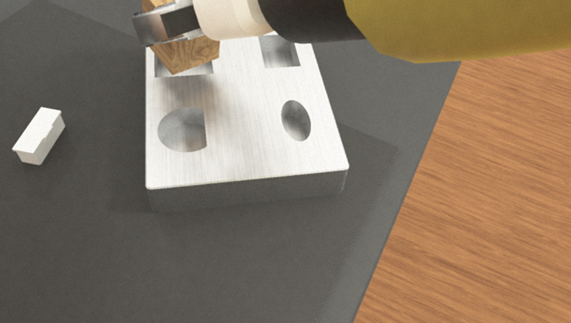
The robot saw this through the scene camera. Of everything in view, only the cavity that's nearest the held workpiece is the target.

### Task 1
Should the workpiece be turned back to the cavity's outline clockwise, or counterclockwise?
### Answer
clockwise
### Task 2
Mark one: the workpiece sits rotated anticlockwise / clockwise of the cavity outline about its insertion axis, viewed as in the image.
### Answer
anticlockwise
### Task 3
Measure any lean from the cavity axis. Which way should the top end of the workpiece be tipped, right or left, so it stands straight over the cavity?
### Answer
It should be tipped left.
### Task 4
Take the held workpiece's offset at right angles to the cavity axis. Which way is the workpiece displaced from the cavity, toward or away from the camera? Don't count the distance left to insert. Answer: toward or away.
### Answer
toward
